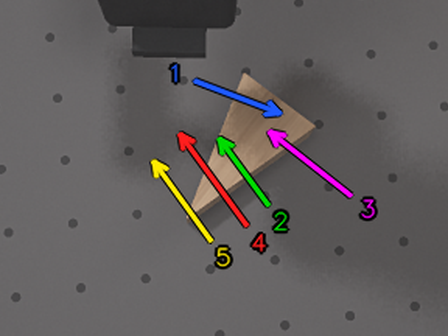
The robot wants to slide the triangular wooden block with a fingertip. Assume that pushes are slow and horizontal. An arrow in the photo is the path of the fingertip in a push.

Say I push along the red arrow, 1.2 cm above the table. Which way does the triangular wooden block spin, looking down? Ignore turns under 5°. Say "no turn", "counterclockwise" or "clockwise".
clockwise
